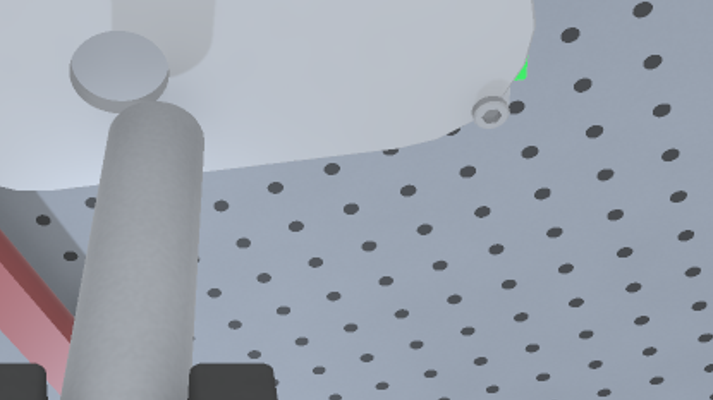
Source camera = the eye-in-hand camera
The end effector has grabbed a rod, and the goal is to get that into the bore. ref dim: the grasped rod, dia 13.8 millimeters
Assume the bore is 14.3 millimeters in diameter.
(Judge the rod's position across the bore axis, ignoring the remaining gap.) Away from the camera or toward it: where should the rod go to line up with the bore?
Toward it
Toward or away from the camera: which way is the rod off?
Away from the camera
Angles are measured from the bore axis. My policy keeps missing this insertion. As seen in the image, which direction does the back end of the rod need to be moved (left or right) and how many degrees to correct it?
Right, 3 degrees
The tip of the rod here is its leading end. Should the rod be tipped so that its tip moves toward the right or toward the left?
Its tip should move toward the left.
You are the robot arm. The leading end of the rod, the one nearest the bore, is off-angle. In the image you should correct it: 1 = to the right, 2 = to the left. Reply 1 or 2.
2
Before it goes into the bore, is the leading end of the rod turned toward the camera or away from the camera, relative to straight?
away
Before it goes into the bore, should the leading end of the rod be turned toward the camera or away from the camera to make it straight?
toward
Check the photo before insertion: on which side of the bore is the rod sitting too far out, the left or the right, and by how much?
The right, 5.8 mm
